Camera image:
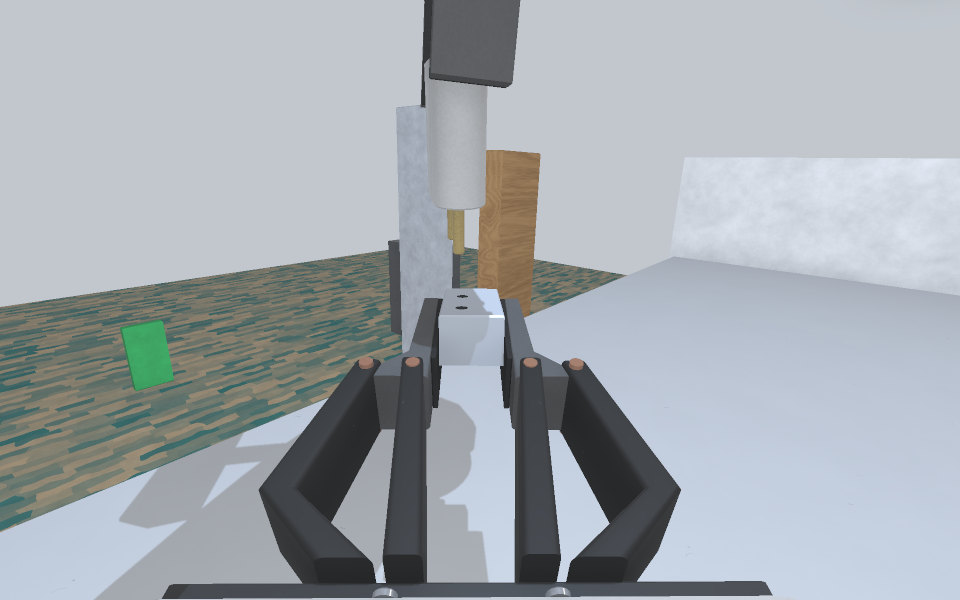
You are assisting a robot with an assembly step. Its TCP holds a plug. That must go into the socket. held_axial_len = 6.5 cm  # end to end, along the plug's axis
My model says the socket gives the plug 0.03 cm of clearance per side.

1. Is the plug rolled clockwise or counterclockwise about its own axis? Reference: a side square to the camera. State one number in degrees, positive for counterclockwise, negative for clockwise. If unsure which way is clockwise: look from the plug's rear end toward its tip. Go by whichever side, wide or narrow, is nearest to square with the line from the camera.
7.1
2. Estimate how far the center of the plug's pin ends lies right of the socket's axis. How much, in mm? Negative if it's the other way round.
-2.6
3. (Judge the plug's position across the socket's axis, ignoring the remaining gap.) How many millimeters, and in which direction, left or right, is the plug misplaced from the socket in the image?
2.6 mm, left
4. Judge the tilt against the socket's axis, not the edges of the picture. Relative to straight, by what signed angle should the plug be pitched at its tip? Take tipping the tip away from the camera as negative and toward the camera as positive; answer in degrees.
+10.4°
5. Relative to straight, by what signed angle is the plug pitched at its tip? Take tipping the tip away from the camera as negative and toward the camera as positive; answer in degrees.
-10.4°
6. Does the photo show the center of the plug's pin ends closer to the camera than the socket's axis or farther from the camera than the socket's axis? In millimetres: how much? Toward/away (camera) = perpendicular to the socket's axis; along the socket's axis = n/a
0.1 mm farther
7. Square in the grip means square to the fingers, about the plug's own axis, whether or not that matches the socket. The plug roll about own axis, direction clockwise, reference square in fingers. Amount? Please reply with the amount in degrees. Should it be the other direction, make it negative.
0.1
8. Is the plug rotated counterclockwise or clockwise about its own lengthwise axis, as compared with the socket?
Counterclockwise
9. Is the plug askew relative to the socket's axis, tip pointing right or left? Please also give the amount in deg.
0.5 deg right
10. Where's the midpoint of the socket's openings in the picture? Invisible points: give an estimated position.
[462, 301]
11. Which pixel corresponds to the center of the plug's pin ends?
[455, 245]
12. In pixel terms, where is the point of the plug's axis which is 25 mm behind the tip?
[455, 181]
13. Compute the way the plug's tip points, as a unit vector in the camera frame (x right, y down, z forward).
[-0.01, 0.91, 0.42]
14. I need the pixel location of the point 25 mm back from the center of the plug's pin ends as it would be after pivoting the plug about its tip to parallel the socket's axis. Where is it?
[455, 180]
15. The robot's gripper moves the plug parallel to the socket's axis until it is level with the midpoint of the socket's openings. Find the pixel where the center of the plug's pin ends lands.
[455, 301]
